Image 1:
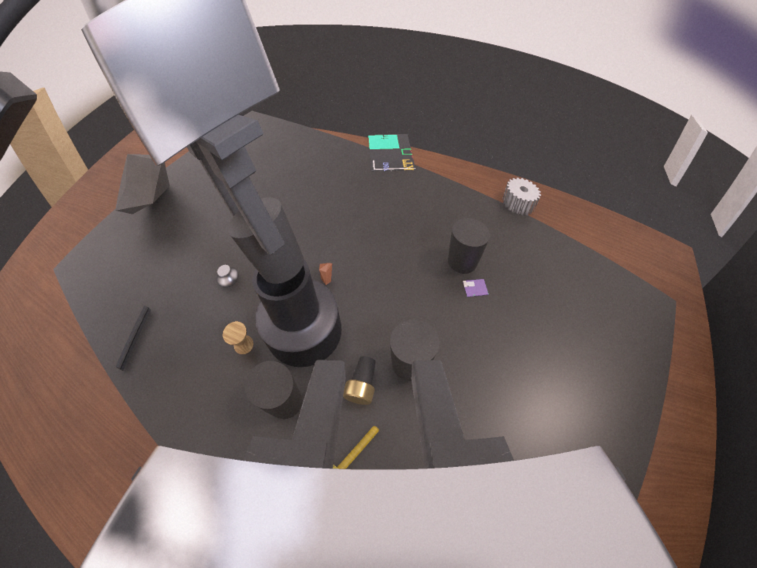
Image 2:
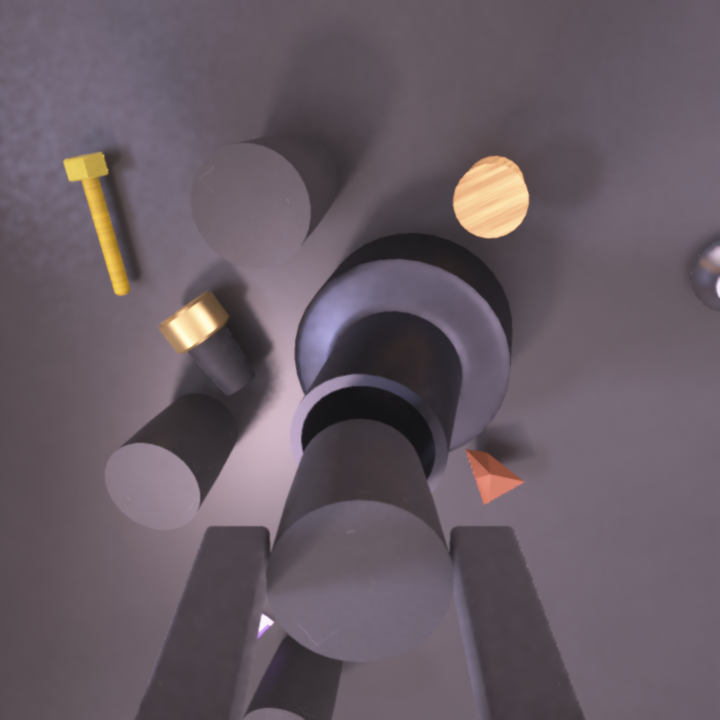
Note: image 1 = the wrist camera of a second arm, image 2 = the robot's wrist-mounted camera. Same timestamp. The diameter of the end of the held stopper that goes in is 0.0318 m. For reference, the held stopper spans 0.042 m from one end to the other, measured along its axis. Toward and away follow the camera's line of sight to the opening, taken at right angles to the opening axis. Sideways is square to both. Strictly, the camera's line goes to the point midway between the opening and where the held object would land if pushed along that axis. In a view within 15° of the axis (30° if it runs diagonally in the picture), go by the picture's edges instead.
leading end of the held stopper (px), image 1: (283, 266)
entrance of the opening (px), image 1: (280, 275)
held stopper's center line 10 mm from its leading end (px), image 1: (276, 255)
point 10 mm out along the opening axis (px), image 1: (276, 265)
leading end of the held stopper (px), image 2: (359, 475)
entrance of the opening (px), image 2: (367, 447)
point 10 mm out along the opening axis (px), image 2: (358, 469)
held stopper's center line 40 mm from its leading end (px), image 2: (359, 578)
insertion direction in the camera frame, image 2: [0.20, -0.40, 0.89]
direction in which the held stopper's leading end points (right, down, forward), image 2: [0.00, -0.31, 0.95]
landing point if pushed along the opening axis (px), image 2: (365, 460)
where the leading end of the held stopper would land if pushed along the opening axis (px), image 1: (285, 272)
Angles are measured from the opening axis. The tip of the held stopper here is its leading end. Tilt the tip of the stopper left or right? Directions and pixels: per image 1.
Left
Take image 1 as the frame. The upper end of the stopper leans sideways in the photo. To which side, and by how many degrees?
Left, 9°
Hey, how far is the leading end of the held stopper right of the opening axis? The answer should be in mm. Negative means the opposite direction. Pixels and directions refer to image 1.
3.6
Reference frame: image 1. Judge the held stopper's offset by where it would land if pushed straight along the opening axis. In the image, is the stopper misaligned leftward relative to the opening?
No
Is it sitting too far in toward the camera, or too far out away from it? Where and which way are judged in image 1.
Too far out away from it
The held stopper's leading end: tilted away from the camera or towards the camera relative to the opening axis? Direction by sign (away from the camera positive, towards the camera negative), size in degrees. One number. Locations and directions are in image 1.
-10
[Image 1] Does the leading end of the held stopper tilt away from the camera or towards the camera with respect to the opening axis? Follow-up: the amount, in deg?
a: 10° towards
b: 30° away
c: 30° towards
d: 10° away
a
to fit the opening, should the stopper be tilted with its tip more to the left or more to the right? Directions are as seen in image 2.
right
